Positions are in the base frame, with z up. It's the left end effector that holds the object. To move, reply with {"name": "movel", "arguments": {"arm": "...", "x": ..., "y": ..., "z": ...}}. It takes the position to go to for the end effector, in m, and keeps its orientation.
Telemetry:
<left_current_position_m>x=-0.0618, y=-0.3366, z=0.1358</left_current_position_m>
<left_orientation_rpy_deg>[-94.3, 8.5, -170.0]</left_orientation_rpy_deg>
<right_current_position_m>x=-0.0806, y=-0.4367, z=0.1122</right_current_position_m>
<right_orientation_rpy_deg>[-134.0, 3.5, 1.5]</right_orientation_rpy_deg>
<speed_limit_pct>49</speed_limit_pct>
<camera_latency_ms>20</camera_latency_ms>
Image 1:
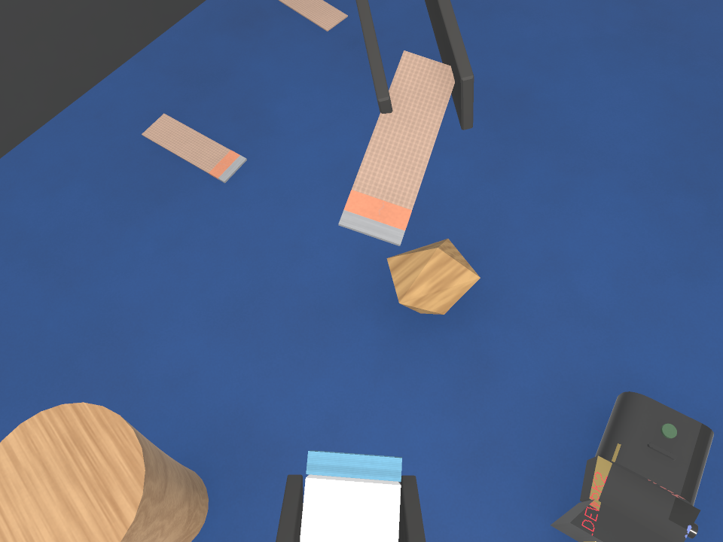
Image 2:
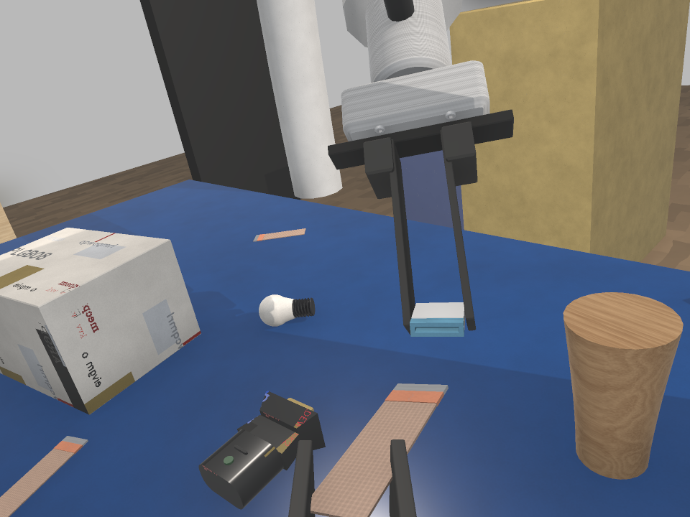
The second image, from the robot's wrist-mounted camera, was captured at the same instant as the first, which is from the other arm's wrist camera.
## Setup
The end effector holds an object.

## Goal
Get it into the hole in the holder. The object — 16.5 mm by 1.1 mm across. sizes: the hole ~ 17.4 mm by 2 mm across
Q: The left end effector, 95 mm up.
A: {"name": "movel", "arguments": {"arm": "left", "x": -0.0618, "y": -0.3366, "z": 0.2308}}
